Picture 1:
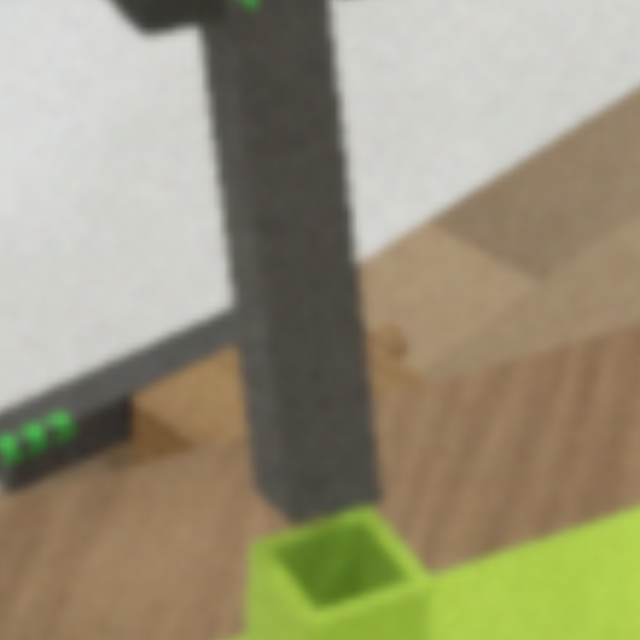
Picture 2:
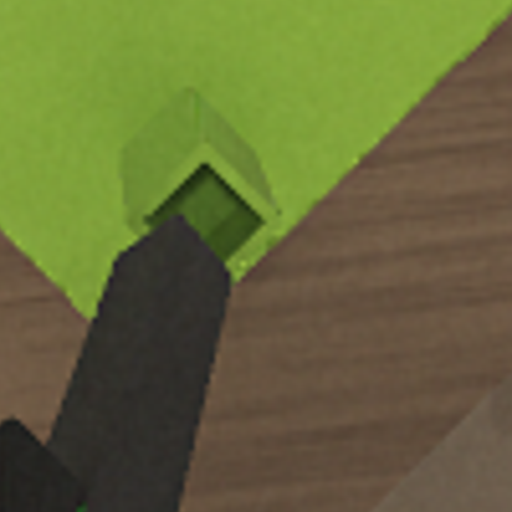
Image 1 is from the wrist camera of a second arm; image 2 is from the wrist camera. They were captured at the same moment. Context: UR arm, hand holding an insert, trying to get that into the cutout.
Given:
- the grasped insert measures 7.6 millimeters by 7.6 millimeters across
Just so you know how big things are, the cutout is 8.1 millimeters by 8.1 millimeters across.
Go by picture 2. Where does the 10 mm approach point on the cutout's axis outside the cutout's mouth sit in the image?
(213, 257)
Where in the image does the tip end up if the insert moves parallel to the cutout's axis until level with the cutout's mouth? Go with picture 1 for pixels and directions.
(318, 535)
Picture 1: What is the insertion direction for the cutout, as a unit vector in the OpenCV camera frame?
[-0.10, 0.80, 0.59]
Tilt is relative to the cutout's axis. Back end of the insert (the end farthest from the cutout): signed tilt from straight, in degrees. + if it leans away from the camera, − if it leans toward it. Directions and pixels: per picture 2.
8.7°
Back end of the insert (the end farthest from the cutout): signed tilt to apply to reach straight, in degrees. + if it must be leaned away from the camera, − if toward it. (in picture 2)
-8.7°
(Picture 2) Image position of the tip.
(175, 262)
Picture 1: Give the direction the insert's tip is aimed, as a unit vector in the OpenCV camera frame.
[0.05, 0.93, 0.37]
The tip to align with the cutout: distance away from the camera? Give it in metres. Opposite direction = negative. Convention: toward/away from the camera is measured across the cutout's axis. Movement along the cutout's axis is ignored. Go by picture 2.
-0.002
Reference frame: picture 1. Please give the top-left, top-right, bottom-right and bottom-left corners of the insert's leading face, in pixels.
(263, 497), (342, 477), (375, 505), (294, 526)
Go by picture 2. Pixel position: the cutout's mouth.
(204, 221)
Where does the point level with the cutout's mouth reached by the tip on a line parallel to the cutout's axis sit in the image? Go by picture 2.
(173, 250)
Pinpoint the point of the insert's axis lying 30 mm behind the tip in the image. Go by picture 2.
(111, 474)
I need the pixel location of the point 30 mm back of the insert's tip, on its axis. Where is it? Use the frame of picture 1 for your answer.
(276, 121)
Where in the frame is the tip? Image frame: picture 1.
(319, 501)
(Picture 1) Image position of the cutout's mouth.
(340, 564)
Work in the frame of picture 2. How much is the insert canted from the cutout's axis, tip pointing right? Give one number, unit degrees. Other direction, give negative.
14.5
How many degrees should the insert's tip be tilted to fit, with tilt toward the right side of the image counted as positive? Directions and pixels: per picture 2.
-14.5°
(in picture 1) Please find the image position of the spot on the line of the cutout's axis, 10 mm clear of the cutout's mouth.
(344, 460)
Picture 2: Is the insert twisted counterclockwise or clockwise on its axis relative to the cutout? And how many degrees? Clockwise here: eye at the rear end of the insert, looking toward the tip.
Clockwise, 4.8°
